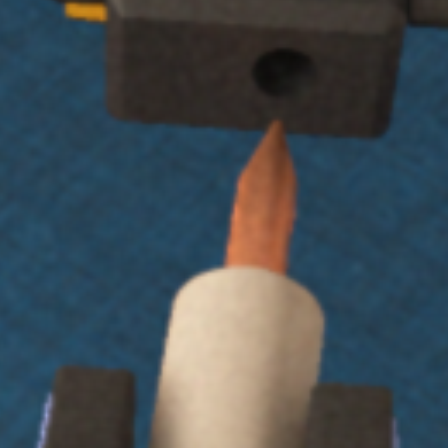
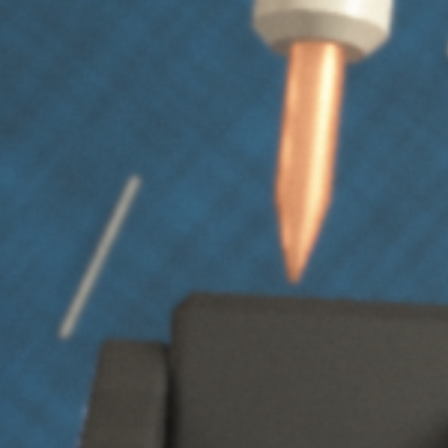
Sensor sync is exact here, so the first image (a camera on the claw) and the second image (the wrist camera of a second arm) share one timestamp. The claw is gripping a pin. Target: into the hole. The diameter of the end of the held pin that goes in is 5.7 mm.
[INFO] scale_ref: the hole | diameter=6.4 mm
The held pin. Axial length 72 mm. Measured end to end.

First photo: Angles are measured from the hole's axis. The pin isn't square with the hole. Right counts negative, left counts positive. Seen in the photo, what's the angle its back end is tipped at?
3°

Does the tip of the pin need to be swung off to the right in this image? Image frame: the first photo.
No.

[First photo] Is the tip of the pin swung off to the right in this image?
Yes.

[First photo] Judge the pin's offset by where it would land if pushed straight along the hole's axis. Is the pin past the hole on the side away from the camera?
Yes

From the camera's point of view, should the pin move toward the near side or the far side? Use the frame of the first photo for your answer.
Toward the near side.
